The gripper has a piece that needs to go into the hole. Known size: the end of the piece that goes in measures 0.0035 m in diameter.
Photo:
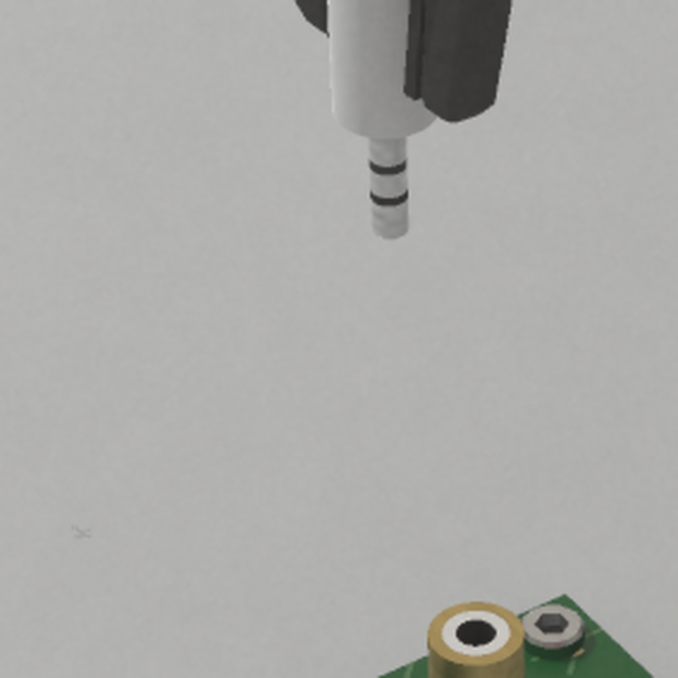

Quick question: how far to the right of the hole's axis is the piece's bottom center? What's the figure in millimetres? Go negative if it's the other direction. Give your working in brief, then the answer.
Bottom at (390, 232), hole at (475, 633)
Gap along the axis ≈ 48.7 mm
Pushed straight in, it lands at (403, 627)
Its miss has a component of 72.2 px left
Scale that way ≈ 9.97 px/mm
Offset = 72.2 / 9.97 = 7.2 mm
Answer: -7.2
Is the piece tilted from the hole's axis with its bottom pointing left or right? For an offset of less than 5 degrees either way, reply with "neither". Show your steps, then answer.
Bottom at (390, 232)
20 mm back along its center line: (384, 52)
If it were straight, that would be at (384, 52)
The difference has a component of 0.0 px right
At about 11.06 px/mm, that's 0.0 / 11.06 = 0.0 mm
Its upper end leans asin(0.0 / 20) = 0° that way
Answer: neither
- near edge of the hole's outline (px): (476, 646)
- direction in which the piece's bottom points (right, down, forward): [0.01, 0.75, 0.67]
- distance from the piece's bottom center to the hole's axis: 7.3 mm
